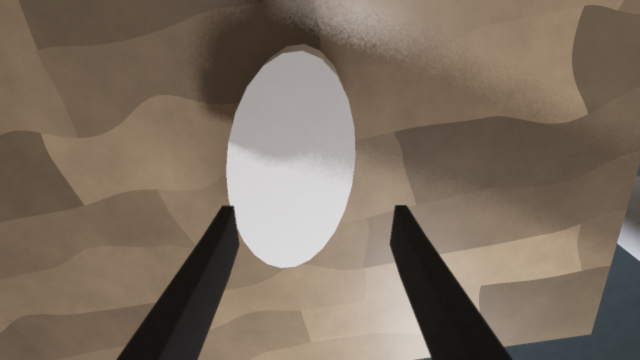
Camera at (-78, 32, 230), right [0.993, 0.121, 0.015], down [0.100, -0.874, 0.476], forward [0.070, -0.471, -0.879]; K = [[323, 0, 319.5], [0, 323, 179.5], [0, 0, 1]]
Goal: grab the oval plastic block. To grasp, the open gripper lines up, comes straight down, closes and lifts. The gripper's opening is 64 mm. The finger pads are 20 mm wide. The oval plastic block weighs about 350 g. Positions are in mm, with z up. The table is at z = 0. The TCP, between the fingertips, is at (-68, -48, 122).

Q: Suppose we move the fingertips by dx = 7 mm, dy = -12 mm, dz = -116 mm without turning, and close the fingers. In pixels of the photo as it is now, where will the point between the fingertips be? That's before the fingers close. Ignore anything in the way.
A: (322, 146)

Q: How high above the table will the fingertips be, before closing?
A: 5 mm

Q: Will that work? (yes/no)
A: no

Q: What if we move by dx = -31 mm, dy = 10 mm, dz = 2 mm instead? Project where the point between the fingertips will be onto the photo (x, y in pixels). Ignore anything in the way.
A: (239, 202)

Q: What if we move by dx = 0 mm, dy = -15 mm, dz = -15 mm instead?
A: (311, 232)

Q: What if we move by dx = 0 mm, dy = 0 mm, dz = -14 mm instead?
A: (314, 207)

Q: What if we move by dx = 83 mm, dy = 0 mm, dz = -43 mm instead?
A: (465, 192)

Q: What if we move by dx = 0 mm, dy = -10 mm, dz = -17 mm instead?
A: (312, 222)

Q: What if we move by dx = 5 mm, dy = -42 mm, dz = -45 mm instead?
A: (315, 238)

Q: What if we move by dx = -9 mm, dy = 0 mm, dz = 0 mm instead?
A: (292, 224)
